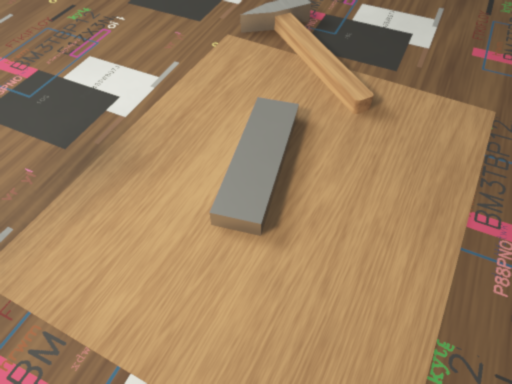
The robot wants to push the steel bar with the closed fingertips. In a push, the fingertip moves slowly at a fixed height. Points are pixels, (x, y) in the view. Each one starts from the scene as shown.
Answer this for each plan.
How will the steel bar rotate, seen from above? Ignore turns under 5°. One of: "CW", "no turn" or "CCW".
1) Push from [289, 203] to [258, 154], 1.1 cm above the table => CW
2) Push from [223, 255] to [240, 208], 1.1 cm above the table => no turn
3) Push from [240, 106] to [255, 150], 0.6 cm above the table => CW
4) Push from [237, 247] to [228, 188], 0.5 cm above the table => CW
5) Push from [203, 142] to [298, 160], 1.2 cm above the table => CW
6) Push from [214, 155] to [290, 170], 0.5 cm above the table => CCW
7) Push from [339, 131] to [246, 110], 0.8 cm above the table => CCW
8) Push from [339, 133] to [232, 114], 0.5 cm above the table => CCW
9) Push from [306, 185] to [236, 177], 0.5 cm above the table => CW
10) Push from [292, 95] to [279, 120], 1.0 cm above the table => no turn
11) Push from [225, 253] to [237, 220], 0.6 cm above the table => no turn
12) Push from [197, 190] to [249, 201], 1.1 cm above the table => CCW
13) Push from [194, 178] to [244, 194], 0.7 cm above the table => CCW
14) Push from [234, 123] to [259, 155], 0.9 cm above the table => CW
